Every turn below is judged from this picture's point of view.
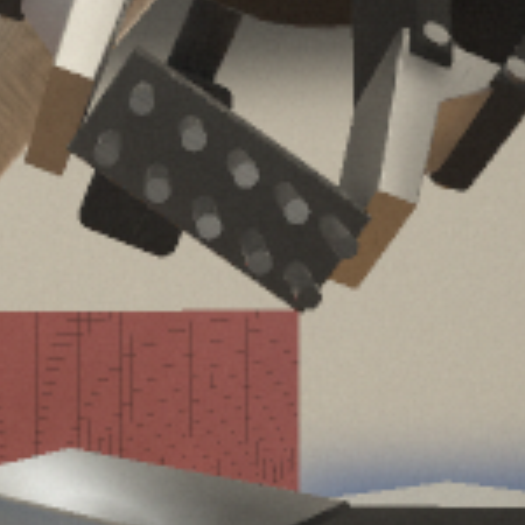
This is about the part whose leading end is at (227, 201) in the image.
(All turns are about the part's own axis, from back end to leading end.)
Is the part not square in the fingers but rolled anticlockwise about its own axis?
no
